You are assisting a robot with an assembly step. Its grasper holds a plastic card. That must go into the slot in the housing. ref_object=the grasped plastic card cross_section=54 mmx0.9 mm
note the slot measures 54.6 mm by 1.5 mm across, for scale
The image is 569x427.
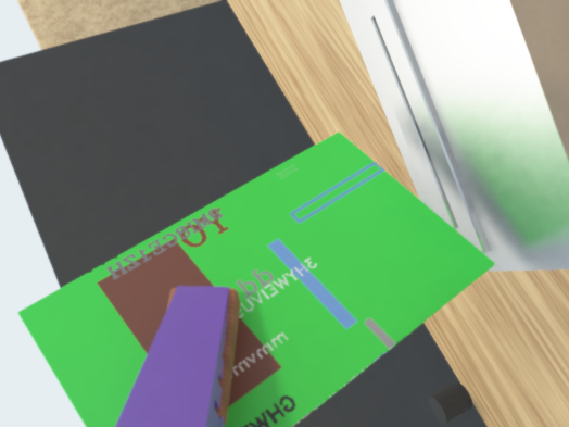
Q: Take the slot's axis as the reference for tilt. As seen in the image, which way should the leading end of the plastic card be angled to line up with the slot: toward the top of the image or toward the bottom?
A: bottom
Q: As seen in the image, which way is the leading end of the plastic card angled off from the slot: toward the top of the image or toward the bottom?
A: top
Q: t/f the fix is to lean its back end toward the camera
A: false
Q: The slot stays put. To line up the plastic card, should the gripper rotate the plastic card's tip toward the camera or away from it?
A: Rotate the tip 7° toward the camera.
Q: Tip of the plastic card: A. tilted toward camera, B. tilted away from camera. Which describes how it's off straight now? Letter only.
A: B
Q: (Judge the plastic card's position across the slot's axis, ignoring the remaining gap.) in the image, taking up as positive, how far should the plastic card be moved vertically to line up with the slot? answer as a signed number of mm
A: +14.7 mm
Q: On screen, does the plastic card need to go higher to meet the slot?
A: Yes
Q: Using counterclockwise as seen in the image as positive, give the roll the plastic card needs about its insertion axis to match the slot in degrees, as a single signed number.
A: -36
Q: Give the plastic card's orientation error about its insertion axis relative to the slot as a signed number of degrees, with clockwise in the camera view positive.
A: -36°
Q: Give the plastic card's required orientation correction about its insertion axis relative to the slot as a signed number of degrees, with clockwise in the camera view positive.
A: 36°
